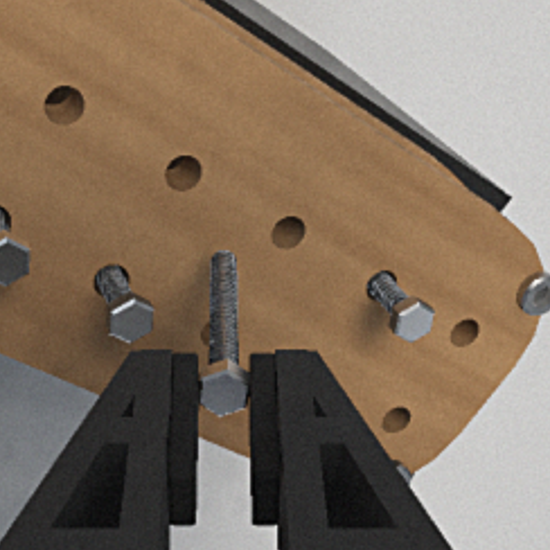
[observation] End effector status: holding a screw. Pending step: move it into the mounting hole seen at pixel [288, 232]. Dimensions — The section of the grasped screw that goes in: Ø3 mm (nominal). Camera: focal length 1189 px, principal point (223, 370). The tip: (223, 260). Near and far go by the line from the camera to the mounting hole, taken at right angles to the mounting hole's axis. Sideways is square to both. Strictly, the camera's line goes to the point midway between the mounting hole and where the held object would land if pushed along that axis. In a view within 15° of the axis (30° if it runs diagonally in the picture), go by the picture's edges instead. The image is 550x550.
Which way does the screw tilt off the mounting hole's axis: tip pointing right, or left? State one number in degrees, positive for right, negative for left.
15
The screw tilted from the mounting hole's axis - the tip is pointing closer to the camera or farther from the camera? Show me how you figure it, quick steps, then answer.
Tip at (223, 260)
20 mm back along its center line: (223, 355)
If it were straight, that would be at (286, 350)
The difference has a component of 28.7 px closer to the camera
At about 8.17 px/mm, that's 28.7 / 8.17 = 3.5 mm
Its back end leans asin(3.5 / 20) = 10° that way, so its tip points farther from the camera
Answer: Farther
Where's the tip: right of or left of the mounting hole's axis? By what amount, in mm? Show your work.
Tip at (223, 260), mounting hole at (288, 232)
Gap along the axis ≈ 2.8 mm
Pushed straight in, it lands at (216, 249)
Its miss has a component of 67.6 px left
Scale that way ≈ 8.78 px/mm
Offset = 67.6 / 8.78 = 7.7 mm
Answer: 7.7 mm left
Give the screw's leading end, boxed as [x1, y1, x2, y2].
[210, 249, 236, 272]
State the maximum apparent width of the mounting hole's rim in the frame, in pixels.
36
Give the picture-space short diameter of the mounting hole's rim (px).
30
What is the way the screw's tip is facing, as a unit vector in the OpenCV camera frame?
[0.00, -0.54, 0.84]
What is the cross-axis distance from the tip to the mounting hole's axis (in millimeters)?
8.8
